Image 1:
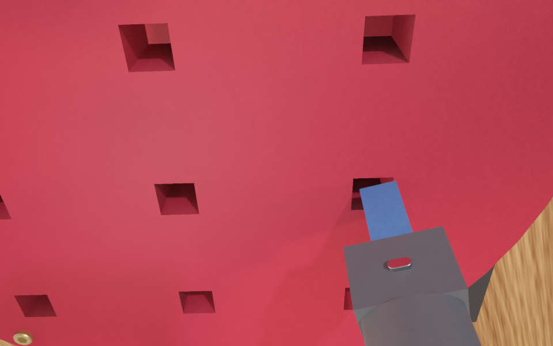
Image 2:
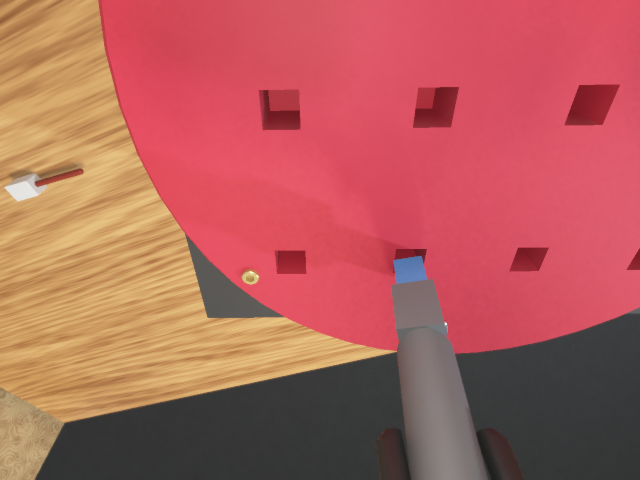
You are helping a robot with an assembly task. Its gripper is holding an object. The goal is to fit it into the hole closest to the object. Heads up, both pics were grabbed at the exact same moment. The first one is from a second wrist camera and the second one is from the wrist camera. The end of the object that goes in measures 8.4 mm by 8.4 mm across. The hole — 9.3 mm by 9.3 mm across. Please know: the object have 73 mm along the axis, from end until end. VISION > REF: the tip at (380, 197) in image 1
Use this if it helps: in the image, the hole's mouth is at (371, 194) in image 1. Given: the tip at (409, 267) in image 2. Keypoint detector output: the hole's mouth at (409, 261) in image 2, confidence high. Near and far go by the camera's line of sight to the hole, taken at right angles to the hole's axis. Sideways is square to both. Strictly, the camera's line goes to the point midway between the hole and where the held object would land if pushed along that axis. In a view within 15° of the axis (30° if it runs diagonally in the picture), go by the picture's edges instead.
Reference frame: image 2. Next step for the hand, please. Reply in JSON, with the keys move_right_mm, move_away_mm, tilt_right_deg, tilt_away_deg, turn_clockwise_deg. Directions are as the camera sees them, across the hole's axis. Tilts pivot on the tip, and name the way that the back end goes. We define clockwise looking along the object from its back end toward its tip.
{"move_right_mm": 0.7, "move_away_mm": -1.6, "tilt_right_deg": 5, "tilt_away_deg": 2, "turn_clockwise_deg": 15}

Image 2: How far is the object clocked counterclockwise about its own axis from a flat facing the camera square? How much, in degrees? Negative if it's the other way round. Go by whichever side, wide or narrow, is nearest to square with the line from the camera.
0
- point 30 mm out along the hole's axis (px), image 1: (400, 293)
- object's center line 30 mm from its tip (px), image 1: (410, 308)
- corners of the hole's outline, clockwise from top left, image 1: (353, 178), (393, 177), (389, 209), (350, 210)
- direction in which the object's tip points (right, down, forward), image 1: [-0.01, -0.64, 0.77]
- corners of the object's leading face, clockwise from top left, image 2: (394, 259), (420, 255), (423, 275), (398, 279)
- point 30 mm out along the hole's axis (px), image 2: (436, 339)
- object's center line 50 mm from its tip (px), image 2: (440, 434)
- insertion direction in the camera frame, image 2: [0.00, -0.56, 0.83]
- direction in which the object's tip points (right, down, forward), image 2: [0.09, -0.57, 0.82]
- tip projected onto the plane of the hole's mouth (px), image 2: (408, 265)
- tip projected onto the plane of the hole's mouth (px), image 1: (379, 194)

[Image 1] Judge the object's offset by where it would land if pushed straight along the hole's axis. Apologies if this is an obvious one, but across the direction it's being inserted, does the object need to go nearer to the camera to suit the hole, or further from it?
nearer

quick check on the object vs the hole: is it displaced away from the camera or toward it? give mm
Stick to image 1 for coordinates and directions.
away from the camera, 0.6 mm
